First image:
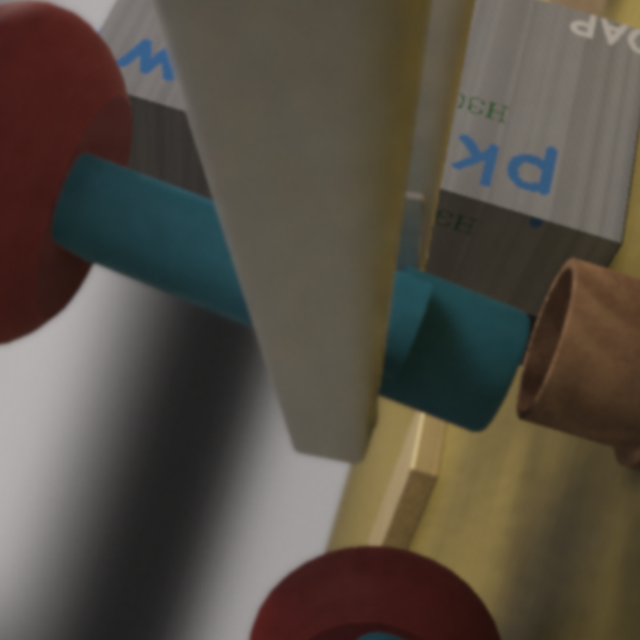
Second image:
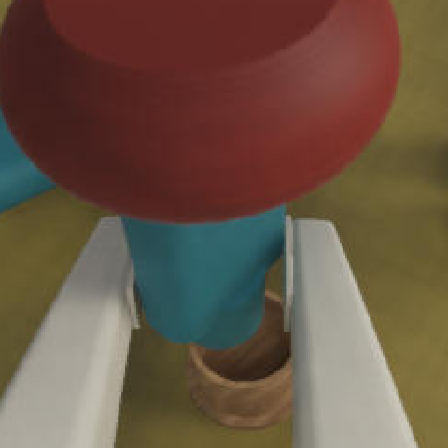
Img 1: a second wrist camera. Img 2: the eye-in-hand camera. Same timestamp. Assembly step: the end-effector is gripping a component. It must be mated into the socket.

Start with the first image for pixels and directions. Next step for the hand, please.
Tilt the component's tail end 5° toward the bottom of the picture, pivoting on its tip. Move the component 6 mm toward the top of the picture and 1 mm further from the camera. Then push it straight in.
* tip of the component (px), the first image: [503, 374]
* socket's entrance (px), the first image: [545, 339]
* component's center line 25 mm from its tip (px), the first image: [319, 301]
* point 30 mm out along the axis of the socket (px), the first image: [318, 271]
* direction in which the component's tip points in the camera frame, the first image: [0.93, 0.36, 0.06]
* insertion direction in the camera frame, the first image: [0.96, 0.29, 0.02]
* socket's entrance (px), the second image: [245, 335]
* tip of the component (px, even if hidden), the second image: [218, 309]
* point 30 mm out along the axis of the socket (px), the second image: [237, 241]
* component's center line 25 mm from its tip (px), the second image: [212, 238]
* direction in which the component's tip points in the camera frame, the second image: [-0.03, 0.46, 0.89]
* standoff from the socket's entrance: 4 mm
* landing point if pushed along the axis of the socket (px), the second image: [220, 319]
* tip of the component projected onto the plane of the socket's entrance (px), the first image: [532, 383]
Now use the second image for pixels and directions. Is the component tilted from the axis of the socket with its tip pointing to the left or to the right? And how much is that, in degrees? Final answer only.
1° left
